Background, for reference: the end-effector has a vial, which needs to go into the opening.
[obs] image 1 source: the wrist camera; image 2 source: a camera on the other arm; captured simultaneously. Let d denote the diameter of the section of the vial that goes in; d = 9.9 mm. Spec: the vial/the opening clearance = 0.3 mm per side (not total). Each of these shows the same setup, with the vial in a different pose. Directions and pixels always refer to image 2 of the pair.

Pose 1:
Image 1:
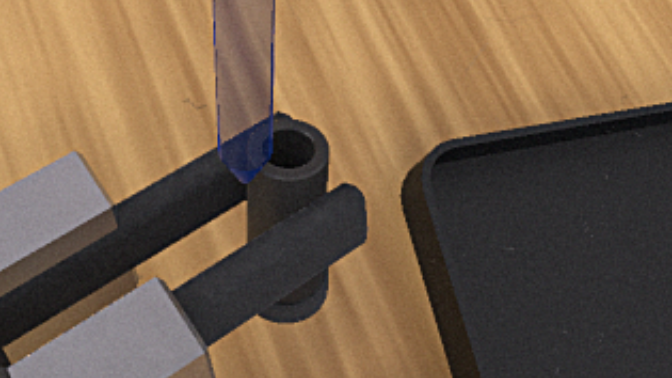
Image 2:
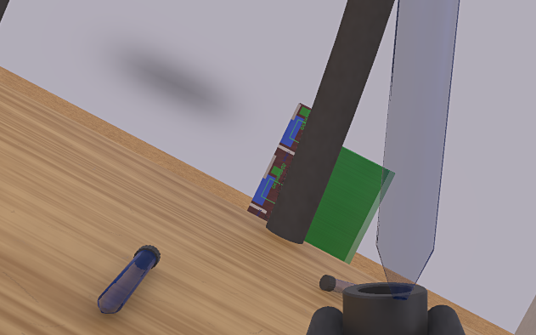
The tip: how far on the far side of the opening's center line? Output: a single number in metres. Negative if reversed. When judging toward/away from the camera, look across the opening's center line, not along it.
-0.0113
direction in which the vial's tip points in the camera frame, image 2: [-0.09, 0.99, 0.11]
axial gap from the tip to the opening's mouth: 0.0003 m

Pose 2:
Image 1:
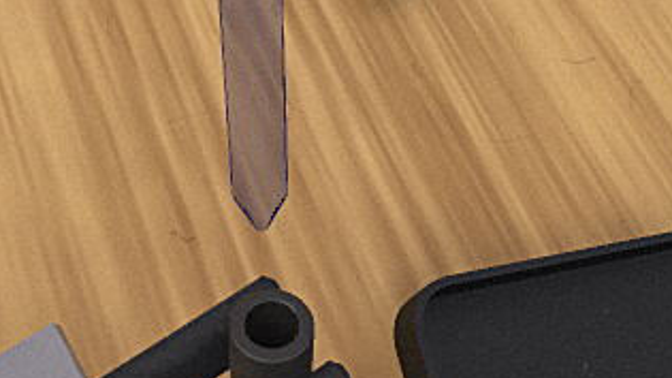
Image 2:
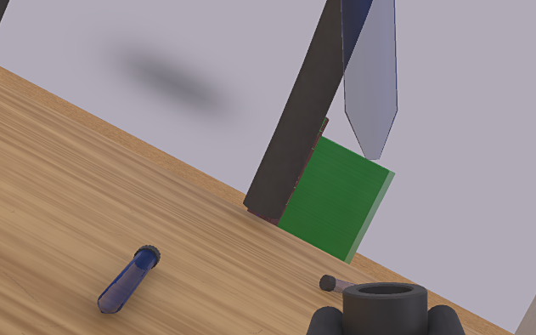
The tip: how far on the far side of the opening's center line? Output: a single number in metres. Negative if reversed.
-0.0011
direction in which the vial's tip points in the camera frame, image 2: [0.03, 1.00, 0.08]
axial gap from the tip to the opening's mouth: 0.0247 m
